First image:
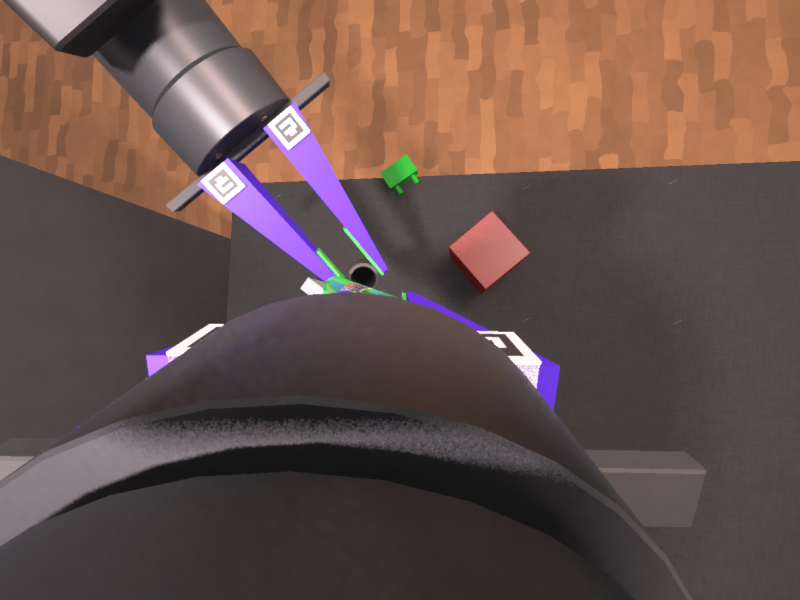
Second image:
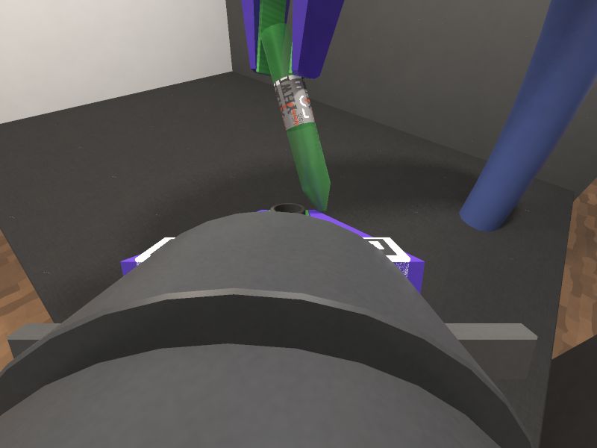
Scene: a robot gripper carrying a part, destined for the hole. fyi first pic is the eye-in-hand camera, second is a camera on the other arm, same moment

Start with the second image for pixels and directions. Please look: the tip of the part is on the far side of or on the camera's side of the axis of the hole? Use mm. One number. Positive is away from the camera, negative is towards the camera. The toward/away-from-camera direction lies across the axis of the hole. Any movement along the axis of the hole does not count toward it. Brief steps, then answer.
Tip at x=322, y=211, hole at x=287, y=208
Gap along the axis ≈ 2.3 mm
Pushed straight in, it lands at x=322, y=214
Its miss has a component of 6.0 px towards the camera
Scale that way ≈ 0.57 px/mm
Offset = 6.0 / 0.57 = 10.5 mm
=> -10.5
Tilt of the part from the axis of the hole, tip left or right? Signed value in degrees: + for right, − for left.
+16
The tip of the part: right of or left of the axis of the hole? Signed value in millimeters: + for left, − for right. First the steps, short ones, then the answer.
Tip at x=322, y=211, hole at x=287, y=208
Gap along the axis ≈ 2.3 mm
Pushed straight in, it lands at x=322, y=214
Its miss has a component of 34.9 px right
Scale that way ≈ 1.63 px/mm
Offset = 34.9 / 1.63 = 21.4 mm
=> -21.4
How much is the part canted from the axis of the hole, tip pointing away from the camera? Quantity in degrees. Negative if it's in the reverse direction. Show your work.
If it were straight, the part would be seen about 70° from end-on
It's seen about 81° from end-on
Its tail end leans 81 - 70 = 11° away from the camera, so its tip points towards the camera
=> -11
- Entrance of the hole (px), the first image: x=363, y=278
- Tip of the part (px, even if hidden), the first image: x=329, y=286
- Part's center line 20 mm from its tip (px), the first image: x=337, y=290
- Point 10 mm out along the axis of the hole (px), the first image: x=363, y=280
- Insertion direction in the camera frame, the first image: [-0.11, -0.17, 0.98]
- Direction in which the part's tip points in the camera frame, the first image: [-0.44, -0.15, 0.89]
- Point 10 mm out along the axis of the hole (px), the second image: x=287, y=193
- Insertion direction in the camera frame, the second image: [0.00, 0.93, 0.38]
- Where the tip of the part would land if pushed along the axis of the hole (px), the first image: x=329, y=285
